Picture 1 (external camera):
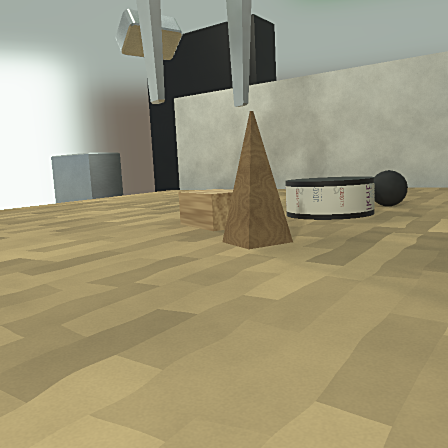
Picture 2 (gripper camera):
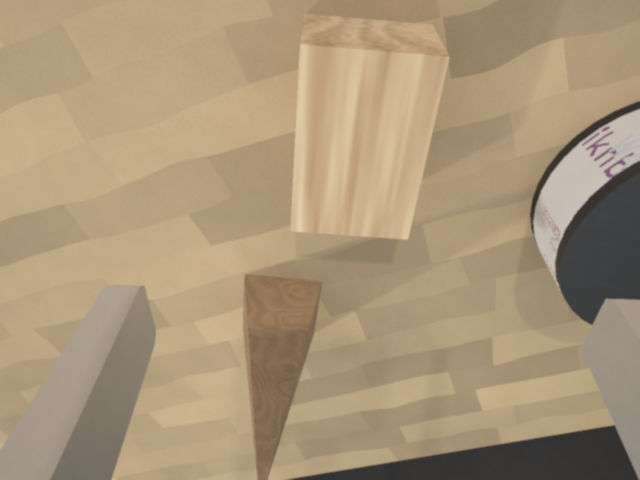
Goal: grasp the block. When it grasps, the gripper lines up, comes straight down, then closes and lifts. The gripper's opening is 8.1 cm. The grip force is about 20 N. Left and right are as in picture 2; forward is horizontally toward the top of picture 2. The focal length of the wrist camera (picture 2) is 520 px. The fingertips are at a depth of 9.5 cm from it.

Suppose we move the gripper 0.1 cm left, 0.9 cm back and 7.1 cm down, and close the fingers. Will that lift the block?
No

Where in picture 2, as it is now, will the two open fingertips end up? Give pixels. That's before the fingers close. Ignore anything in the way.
(217, 158) and (486, 166)

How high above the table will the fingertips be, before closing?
3.7 cm
